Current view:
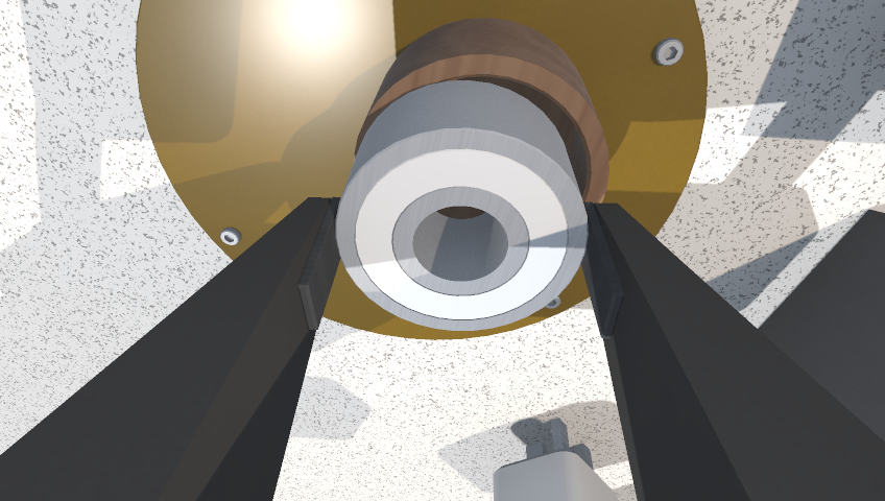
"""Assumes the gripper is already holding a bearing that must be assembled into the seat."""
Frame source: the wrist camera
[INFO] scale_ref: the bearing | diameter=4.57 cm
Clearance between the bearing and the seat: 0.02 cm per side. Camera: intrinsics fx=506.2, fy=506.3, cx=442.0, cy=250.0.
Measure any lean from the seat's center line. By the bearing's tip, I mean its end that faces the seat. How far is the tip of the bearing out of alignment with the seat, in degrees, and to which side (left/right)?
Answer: 1.8 degrees, left
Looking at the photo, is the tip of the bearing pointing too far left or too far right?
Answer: It's pointing too far left.
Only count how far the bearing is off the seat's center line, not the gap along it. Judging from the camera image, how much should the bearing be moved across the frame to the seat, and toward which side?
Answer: 3.7 mm toward the right
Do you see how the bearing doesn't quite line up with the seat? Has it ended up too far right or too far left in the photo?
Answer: It's ended up too far left.
